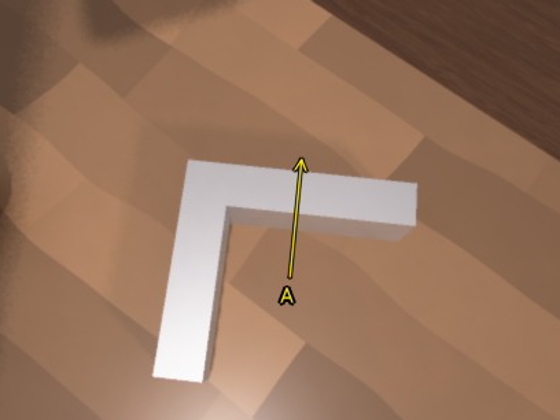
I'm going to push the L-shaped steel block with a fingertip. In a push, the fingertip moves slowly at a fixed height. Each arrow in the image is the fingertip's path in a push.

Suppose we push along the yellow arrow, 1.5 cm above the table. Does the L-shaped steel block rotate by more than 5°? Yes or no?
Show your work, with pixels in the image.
The push goes from (289, 277) to (301, 159).
In the image, it goes mostly up.
The center of mass is at (255, 239).
The push's line passes right of the center of mass.
Pushing up, right of the center of mass, turns it counterclockwise.
Answer: Yes
